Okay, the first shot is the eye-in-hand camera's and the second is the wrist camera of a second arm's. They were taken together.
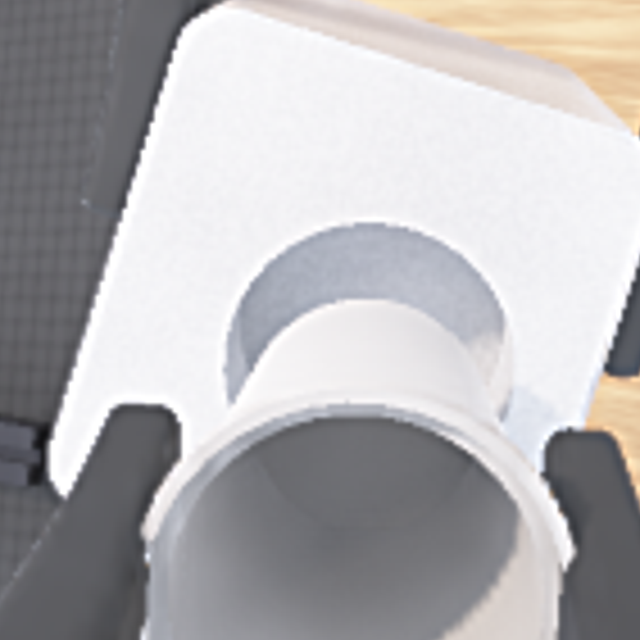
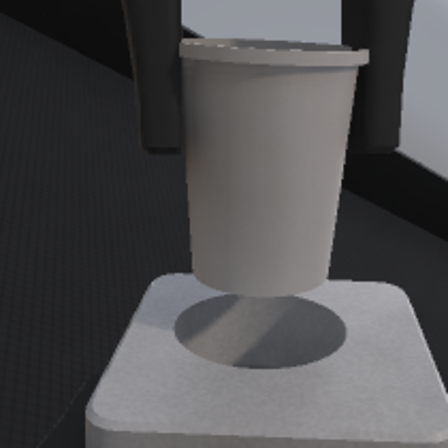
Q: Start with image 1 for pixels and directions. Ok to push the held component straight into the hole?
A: Yes. It's lined up and straight, so guide it straight in.

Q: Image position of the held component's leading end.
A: (366,418)

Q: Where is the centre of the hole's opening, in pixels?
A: (369,367)

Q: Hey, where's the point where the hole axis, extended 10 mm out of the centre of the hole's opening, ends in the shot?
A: (367,400)

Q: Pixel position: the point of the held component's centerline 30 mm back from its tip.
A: (357,561)

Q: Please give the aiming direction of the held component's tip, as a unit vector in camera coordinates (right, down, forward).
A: [0.00, -0.06, 1.00]

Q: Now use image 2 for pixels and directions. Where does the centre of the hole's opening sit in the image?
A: (261,326)

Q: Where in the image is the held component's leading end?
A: (260,270)

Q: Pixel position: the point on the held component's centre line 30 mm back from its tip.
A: (268,93)

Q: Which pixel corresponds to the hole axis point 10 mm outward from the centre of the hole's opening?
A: (263,270)

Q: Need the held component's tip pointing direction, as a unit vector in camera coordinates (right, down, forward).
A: [-0.05, 0.97, 0.22]

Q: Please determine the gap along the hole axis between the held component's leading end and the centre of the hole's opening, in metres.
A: 0.0093 m

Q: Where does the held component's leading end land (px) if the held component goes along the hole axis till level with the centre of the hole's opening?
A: (258,321)

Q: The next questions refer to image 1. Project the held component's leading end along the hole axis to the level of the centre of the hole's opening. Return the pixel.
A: (368,386)

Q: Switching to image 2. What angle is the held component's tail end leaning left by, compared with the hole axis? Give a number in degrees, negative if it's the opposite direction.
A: -0.1

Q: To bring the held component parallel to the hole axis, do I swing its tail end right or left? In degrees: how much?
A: Left, 0.1°
